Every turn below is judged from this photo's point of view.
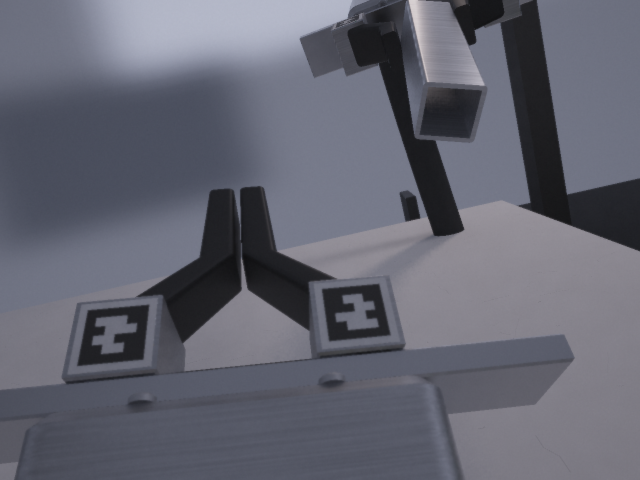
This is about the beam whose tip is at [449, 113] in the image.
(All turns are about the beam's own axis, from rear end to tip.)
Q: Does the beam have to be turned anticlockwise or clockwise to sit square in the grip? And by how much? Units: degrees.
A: 24° anticlockwise
